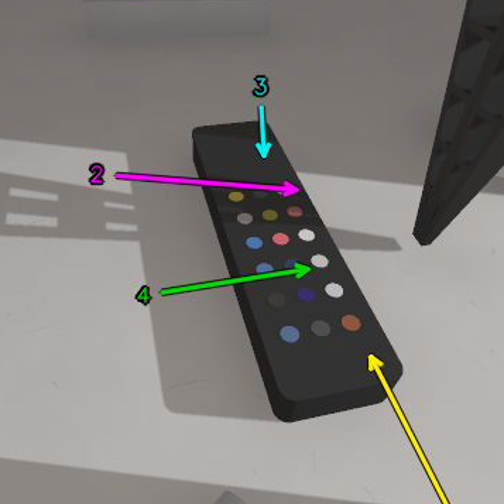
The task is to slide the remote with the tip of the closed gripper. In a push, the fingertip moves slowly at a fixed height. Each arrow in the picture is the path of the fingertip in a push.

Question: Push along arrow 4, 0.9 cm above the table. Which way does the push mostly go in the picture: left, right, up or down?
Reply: right

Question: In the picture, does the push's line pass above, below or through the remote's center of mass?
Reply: Below it

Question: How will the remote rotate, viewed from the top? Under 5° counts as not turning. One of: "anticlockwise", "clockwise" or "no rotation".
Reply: anticlockwise
